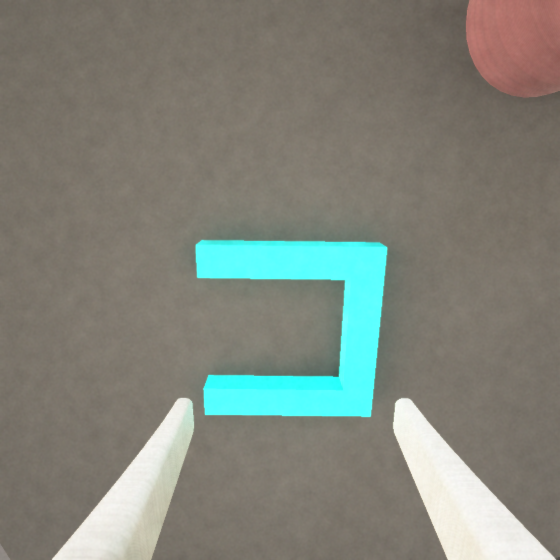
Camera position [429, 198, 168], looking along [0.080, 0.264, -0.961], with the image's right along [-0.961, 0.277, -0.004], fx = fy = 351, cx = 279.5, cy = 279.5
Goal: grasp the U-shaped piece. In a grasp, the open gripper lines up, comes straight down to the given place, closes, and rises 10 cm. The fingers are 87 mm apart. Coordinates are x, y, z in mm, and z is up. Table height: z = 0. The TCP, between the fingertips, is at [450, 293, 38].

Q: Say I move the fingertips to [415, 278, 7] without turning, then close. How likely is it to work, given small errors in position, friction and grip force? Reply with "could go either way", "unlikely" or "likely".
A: likely
